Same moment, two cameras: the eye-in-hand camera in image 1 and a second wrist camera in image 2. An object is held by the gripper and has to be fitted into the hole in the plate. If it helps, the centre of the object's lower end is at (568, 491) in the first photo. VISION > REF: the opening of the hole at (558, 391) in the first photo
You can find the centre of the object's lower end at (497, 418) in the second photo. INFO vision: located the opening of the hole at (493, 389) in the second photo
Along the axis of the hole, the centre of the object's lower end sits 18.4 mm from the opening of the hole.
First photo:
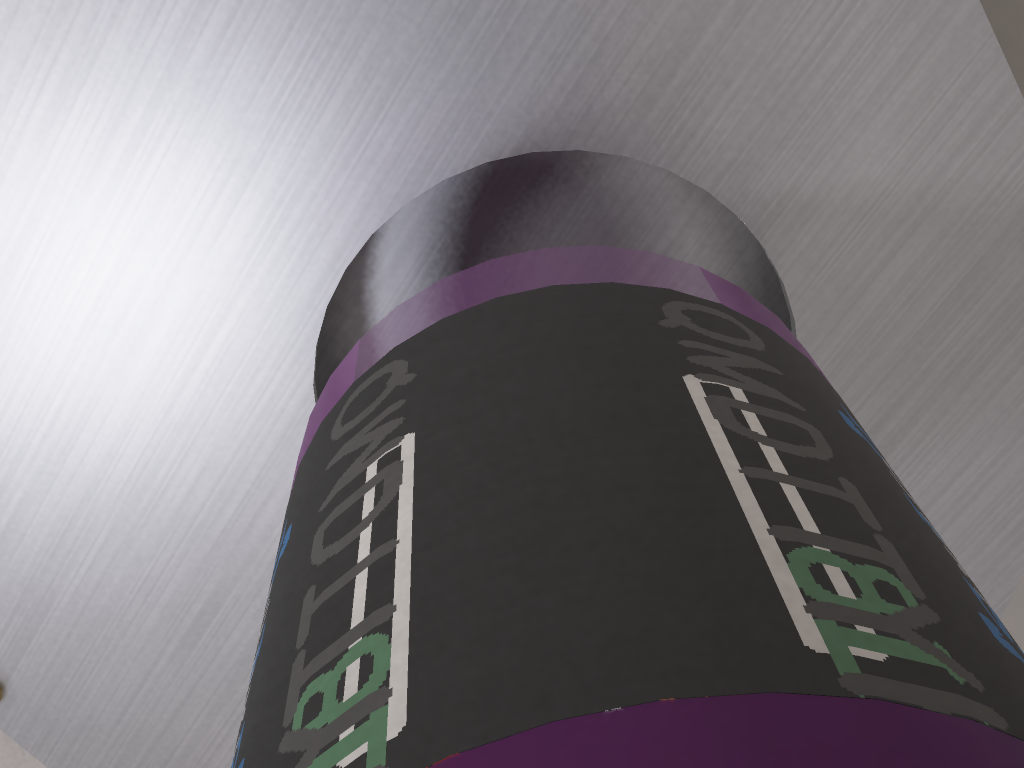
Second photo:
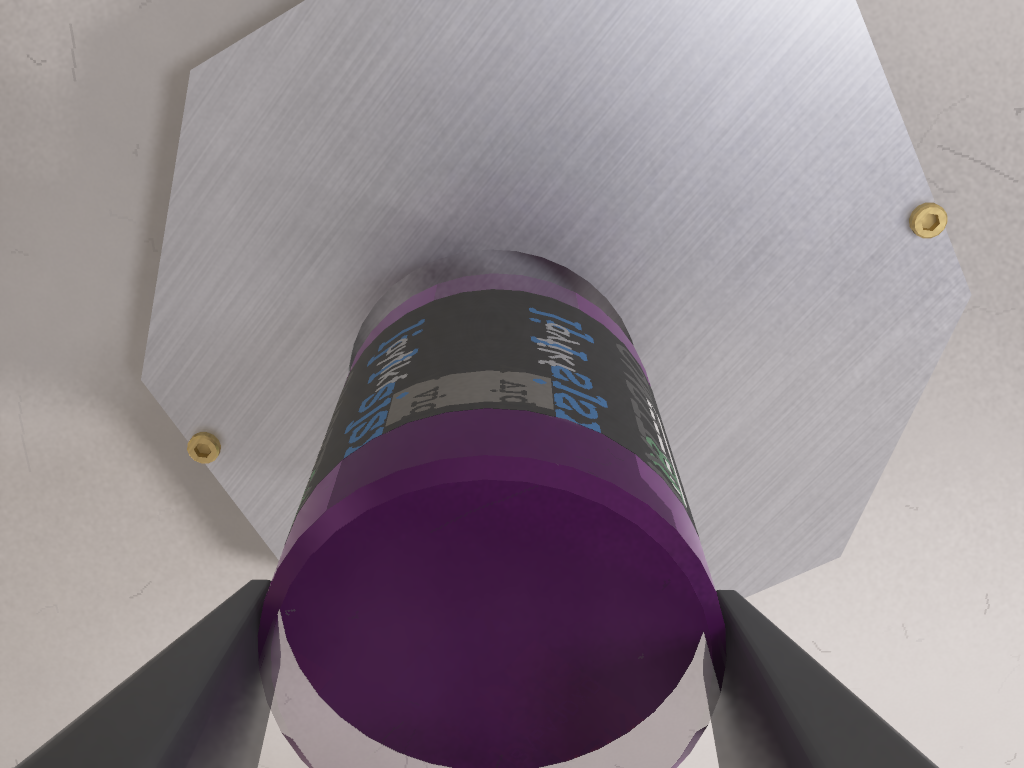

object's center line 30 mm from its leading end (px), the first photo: (610, 697)
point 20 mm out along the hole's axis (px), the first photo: (578, 476)
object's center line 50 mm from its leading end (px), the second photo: (494, 567)
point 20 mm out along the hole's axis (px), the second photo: (492, 435)
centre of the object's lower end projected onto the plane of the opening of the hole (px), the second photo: (498, 377)
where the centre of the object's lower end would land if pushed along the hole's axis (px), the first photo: (551, 411)
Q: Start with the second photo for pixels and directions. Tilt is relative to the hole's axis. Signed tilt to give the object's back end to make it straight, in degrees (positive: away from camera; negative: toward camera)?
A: +2°
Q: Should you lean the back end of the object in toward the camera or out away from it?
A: away
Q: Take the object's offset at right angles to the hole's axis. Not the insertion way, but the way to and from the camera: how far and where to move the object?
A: 3 mm farther from the camera
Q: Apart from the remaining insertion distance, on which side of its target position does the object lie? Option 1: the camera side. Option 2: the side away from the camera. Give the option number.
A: 1
